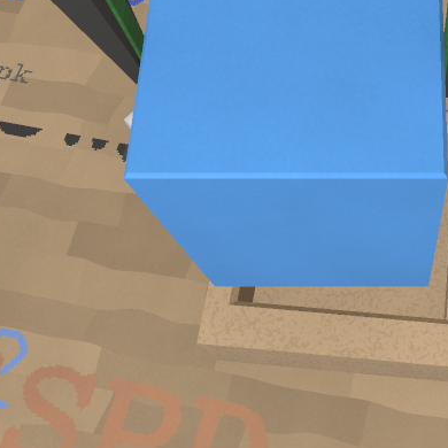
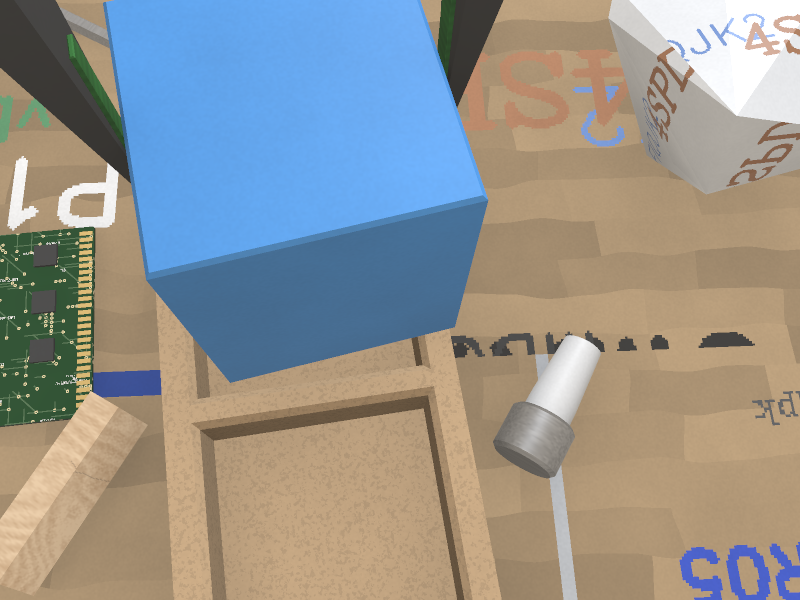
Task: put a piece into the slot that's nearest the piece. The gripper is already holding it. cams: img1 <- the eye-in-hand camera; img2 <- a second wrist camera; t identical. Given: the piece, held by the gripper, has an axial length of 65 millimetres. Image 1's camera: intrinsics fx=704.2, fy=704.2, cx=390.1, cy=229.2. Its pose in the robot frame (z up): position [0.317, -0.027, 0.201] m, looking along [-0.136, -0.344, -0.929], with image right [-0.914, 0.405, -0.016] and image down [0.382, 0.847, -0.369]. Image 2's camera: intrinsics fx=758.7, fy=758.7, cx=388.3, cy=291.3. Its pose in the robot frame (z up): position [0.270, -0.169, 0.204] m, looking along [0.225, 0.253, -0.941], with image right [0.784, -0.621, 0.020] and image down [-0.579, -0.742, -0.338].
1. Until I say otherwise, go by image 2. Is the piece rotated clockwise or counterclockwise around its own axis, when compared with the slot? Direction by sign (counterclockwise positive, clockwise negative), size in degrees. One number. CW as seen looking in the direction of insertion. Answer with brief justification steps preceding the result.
Across its leading end, its midline runs from (214, 278) to (421, 229)
Matched to the slot, that would run from (212, 268) to (423, 238)
So it's rolled about 5° counterclockwise
So: 5

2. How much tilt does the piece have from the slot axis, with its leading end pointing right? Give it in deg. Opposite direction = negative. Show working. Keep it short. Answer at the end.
Leading end at (319, 253)
50 mm back along its center line: (295, 142)
If it were straight, that would be at (300, 145)
The difference has a component of 4.6 px left
At about 5.6 px/mm, that's 4.6 / 5.6 = 0.8 mm
Its top leans asin(0.8 / 50) = 1° that way, so its leading end points right
So: 1

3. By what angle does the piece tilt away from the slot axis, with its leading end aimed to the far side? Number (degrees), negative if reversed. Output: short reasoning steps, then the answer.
If it were straight, the piece would be seen about 23° from end-on
It's seen about 24° from end-on
Its top leans 24 - 23 = 1° to the far side, so its leading end points to the near side
So: -1
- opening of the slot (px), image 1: (352, 211)
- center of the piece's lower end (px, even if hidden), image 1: (325, 189)
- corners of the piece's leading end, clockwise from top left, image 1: (234, 103), (422, 103), (425, 284), (218, 284)
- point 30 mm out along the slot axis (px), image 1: (344, 161)
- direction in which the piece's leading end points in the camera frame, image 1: [0.00, 0.35, 0.94]
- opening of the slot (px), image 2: (297, 275)
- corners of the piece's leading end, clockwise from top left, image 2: (196, 185), (395, 141), (450, 326), (233, 379)
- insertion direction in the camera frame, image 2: [-0.02, 0.34, 0.94]
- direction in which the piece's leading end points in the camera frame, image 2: [0.00, 0.35, 0.94]
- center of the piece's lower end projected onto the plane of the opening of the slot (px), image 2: (322, 272)
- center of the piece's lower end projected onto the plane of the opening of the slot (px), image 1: (330, 208)

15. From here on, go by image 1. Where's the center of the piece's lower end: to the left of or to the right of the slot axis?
left

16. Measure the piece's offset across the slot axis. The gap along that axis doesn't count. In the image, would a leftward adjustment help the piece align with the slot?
No

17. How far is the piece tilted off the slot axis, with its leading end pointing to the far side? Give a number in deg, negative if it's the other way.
1

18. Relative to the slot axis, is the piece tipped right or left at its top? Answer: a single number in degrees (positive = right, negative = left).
1

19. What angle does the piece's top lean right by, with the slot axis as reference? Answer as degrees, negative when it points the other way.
1
